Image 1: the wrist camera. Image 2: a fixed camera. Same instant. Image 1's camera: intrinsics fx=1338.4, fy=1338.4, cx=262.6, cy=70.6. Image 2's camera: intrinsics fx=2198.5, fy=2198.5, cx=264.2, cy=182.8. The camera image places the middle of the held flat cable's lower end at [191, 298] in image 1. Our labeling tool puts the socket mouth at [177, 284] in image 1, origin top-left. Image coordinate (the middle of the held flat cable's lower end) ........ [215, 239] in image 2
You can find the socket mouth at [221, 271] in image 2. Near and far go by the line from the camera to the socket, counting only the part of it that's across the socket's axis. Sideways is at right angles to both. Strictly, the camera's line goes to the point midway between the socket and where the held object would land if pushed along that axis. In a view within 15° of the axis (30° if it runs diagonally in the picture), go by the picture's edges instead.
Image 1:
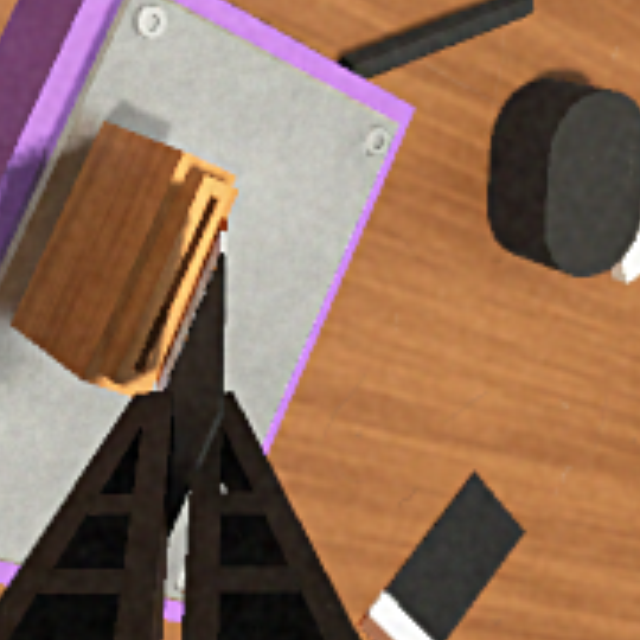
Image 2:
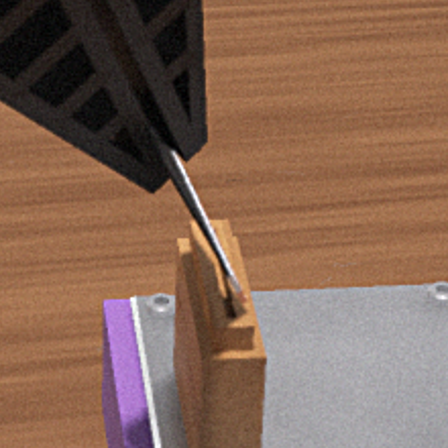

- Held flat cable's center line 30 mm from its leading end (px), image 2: [164, 152]
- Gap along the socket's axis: 6.9 mm
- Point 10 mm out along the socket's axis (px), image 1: [211, 303]
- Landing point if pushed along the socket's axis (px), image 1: [168, 285]
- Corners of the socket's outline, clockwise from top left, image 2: [206, 227], [215, 227], [236, 317], [227, 318]
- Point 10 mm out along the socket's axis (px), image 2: [223, 222]
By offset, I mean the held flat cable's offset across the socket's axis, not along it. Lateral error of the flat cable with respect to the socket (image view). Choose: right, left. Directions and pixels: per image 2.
Left
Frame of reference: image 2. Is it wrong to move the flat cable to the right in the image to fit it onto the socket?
No
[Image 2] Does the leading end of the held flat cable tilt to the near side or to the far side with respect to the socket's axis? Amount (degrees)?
Far side, 29°
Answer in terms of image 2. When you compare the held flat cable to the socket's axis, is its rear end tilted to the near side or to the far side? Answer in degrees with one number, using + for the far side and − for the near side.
-29
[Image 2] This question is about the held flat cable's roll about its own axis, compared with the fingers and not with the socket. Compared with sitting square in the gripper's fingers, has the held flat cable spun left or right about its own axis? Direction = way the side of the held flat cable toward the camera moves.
Left
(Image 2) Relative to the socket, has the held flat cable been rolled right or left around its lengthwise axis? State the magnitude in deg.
Right, 11°
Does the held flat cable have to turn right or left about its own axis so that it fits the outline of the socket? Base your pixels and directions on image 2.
Left
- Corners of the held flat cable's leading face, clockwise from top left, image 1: [220, 218], [227, 220], [164, 374], [157, 372]
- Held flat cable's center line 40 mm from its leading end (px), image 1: [181, 473]
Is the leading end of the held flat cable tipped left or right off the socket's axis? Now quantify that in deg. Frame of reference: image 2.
Right, 17°
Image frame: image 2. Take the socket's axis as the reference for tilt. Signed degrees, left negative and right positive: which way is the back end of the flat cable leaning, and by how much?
-17°
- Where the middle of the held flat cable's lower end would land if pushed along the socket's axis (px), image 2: [213, 273]
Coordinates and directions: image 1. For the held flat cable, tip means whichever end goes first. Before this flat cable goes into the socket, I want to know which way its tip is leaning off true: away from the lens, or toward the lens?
Away from the lens
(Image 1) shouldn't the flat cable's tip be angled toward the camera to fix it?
yes
